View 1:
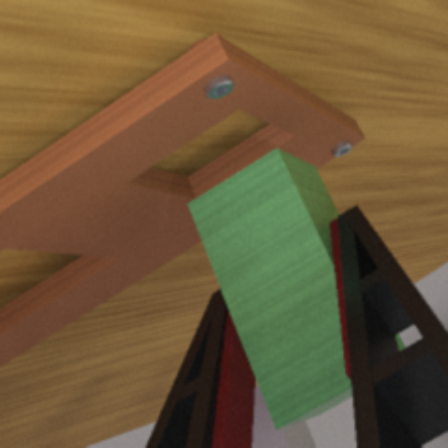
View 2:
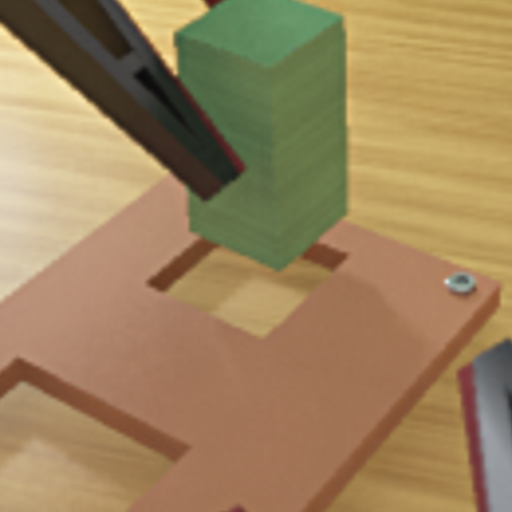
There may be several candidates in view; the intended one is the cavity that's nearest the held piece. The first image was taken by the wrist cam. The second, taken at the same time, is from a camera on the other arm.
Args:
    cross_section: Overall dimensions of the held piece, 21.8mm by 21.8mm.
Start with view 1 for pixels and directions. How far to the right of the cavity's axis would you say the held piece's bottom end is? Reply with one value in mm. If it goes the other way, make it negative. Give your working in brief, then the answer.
Tip at [254, 183], cavity at [215, 158]
Gap along the axis ≈ 8.8 mm
Pushed straight in, it lands at [238, 147]
Its miss has a component of 24.7 px to the right
Scale that way ≈ 4.69 px/mm
Offset = 24.7 / 4.69 = 5.3 mm
Answer: +5.3
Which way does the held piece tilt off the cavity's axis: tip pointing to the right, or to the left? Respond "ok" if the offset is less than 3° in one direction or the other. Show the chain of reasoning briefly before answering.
Tip at [254, 183]
30 mm back along its center line: [316, 322]
If it were straight, that would be at [316, 322]
The difference has a component of 0.0 px to the left
At about 5.29 px/mm, that's 0.0 / 5.29 = 0.0 mm
Its tail end leans asin(0.0 / 30) = 0° that way
Answer: ok
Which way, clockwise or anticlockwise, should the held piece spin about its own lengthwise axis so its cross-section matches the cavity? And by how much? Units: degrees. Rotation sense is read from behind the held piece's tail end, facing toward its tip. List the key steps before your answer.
Across its tip, its midline runs from [212, 209] to [297, 157]
Matched to the cavity, that would run from [213, 210] to [296, 157]
So it's rolled about 2° clockwise
Answer: Anticlockwise, 2°
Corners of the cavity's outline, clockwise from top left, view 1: [126, 183], [239, 109], [295, 135], [196, 199]
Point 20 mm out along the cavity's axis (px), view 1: [252, 243]
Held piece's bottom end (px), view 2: [269, 222]
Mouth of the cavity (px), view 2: [248, 269]
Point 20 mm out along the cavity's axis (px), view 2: [243, 183]
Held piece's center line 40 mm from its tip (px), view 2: [260, 40]
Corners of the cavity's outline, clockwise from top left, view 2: [143, 283], [235, 208], [350, 254], [263, 338]
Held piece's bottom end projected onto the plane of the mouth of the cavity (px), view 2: [271, 259]
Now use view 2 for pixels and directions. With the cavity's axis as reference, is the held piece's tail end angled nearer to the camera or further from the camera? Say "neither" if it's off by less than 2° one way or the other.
neither
